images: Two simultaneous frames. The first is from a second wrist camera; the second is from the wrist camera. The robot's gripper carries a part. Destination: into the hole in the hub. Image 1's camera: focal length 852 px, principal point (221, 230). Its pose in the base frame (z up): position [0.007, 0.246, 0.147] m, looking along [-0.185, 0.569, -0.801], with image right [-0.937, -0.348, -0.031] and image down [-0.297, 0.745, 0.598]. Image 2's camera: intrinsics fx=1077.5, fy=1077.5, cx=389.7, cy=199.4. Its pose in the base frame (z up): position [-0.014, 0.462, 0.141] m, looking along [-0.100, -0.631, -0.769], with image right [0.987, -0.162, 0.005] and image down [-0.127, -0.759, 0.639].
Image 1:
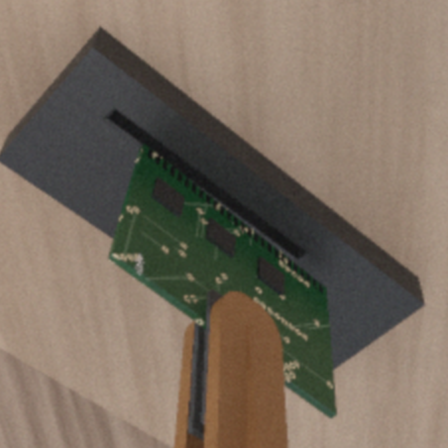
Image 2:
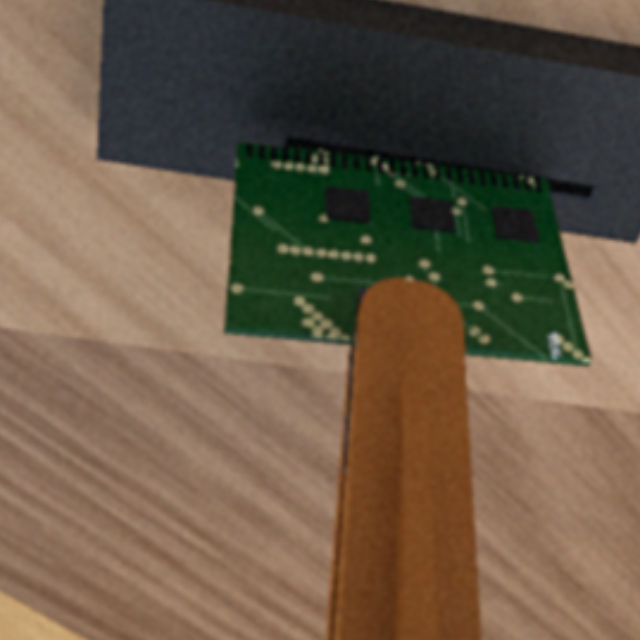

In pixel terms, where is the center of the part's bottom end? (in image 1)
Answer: (237, 220)
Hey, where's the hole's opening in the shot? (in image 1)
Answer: (212, 191)
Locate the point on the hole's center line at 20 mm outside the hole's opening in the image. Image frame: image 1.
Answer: (208, 247)
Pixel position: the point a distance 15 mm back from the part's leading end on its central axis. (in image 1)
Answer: (234, 259)
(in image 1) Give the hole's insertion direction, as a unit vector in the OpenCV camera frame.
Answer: [0.03, -0.60, 0.80]
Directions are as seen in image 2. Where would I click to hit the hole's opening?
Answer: (441, 170)
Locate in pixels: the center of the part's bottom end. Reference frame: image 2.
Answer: (395, 163)
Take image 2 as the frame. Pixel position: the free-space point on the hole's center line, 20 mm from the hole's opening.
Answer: (447, 247)
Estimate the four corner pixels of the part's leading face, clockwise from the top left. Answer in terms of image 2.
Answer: (242, 141), (542, 177), (540, 184), (241, 148)
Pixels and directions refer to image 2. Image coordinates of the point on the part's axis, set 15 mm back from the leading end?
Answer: (401, 223)
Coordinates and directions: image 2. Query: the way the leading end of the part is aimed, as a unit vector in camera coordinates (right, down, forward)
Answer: [-0.06, -0.67, 0.74]
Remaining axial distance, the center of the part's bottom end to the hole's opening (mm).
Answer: 1.8 mm
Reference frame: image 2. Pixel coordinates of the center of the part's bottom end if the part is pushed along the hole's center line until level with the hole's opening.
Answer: (395, 157)
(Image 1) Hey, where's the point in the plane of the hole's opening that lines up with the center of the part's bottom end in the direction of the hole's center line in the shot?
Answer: (237, 216)
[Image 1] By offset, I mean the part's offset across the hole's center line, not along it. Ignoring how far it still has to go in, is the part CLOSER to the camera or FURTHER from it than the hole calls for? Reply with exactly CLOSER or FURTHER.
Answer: FURTHER
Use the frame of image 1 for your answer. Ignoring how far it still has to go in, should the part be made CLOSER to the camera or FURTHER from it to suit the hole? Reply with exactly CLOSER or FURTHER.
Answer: CLOSER
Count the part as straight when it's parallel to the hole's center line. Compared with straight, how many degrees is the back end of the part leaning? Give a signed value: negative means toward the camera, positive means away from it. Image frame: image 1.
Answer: -4°
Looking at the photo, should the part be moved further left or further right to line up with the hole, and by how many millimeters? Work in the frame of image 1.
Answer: Further left, 5.8 mm
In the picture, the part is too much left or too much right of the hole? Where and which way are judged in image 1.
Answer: Too much right
